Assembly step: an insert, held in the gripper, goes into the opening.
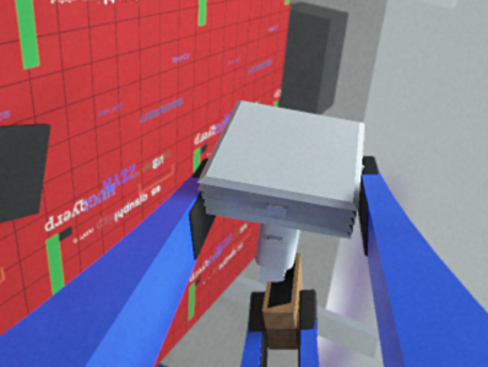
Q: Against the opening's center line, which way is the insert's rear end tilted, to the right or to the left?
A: Right

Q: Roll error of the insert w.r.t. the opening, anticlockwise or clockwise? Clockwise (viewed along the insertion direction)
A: Clockwise

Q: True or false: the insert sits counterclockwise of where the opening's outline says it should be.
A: False.

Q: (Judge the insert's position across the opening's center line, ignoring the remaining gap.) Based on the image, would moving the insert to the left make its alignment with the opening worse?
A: Yes

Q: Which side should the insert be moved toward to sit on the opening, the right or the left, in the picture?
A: right

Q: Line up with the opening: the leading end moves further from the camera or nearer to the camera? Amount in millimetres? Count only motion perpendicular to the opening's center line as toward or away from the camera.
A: Further, 5.9 mm

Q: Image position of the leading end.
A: [276, 258]

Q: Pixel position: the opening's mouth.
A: [282, 280]

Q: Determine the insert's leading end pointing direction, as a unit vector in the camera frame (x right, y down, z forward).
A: [-0.16, 0.79, 0.59]

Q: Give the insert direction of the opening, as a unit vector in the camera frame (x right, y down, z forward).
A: [0.01, 0.80, 0.60]

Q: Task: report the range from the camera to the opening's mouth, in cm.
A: 21.5 cm

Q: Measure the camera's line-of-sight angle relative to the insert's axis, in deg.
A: 43°

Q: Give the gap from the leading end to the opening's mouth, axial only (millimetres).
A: 19.9 mm

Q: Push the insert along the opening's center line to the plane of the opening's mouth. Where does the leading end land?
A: [280, 292]
